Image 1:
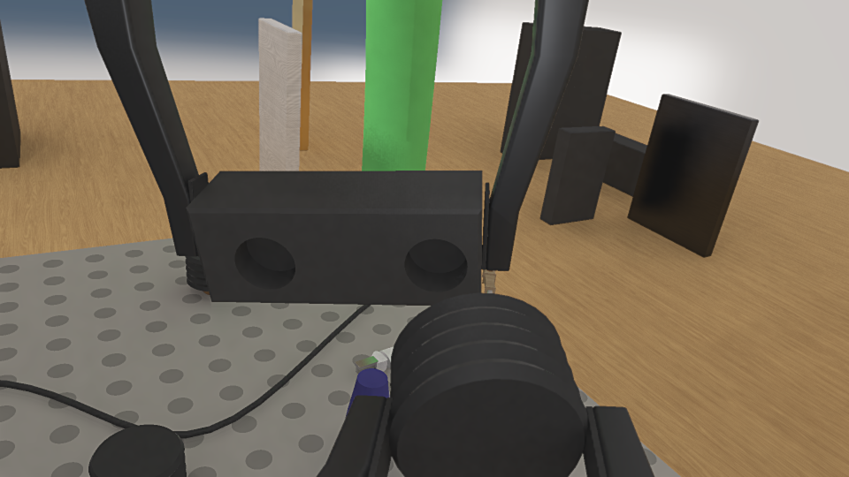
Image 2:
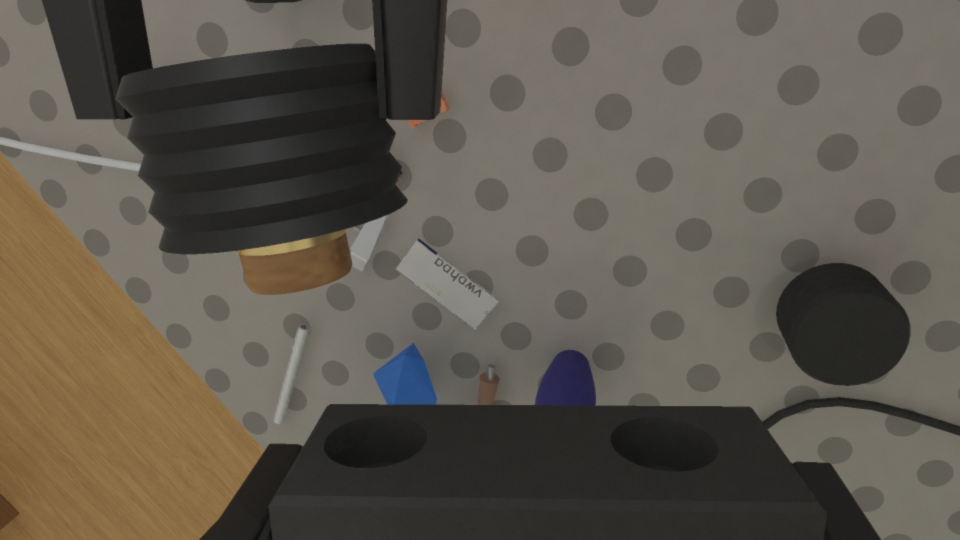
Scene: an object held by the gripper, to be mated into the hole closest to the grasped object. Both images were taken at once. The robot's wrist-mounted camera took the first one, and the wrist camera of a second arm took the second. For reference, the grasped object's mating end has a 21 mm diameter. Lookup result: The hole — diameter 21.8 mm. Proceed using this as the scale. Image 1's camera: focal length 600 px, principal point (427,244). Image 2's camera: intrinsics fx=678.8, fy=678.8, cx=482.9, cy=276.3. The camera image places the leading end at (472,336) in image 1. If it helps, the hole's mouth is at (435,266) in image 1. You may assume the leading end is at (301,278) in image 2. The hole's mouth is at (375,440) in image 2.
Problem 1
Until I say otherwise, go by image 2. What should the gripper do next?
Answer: Swing the object's back end 7° to the right, pivoting on its leading end. Move the object 12.3 mm to the right and 4.7 mm toward the viewer. Then slide it straight in.
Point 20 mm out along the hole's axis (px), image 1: (431,300)
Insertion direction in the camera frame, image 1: [0.08, -0.51, 0.86]
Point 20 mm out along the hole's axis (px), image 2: (369,353)
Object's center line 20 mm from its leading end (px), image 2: (279,180)
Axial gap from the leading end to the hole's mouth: 35.8 mm
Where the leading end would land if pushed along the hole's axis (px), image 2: (317,436)
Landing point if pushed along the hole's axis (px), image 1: (473,269)
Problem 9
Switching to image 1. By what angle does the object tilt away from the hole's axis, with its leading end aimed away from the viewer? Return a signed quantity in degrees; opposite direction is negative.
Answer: 1
